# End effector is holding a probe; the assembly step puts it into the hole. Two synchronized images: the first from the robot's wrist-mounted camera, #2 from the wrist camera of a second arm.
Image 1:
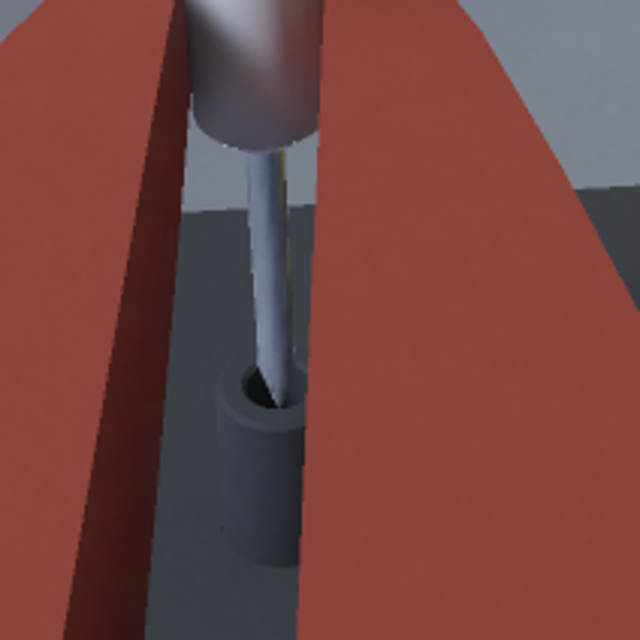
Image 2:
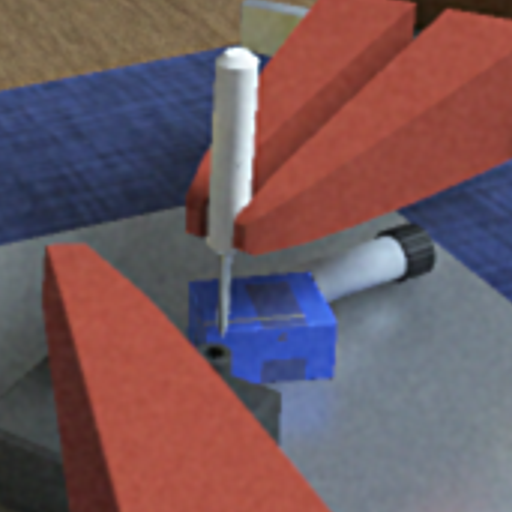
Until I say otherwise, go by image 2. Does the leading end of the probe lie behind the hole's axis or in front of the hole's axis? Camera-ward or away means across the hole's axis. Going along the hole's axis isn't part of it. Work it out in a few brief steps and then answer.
Image 2: bottom at [221, 337], hole at [213, 351]
Image 1: bottom at [279, 405], hole at [278, 382]
Let g be the gap along the axis, d the offset away from image 2's camera, and s the offset to the right in image 2
s ≈ 1.9 mm
In image 2 it looks 3.6 mm out along the axis: 0.81 g + 0.58 d = 3.6
In image 1 it looks -1.5 mm out along the axis: 0.74 g - 0.6 d - 0.31 s = -1.5
Solving: g = 1.8 mm, d = 3.7 mm
So: Behind
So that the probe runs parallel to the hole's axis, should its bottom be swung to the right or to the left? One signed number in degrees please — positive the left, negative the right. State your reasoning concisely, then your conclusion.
Bottom at [221, 337]
50 mm back along its center line: [232, 149]
If it were straight, that would be at [224, 151]
The difference has a component of 7.1 px to the right
At about 4.65 px/mm, that's 7.1 / 4.65 = 1.5 mm
Its top leans asin(1.5 / 50) = 2° that way, so its bottom points to the left
So: -2
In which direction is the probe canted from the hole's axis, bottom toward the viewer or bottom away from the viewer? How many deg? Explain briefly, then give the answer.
If it were straight, the probe would be seen about 55° from end-on
It's seen about 56° from end-on
Its top leans 56 - 55 = 1° away from the viewer, so its bottom points toward the viewer
So: Toward, 1°
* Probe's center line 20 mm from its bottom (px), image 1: [266, 180]
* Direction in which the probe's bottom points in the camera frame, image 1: [0.02, 0.87, 0.50]
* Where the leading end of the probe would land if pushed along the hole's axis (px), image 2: [221, 343]
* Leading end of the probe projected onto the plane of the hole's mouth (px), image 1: [280, 424]
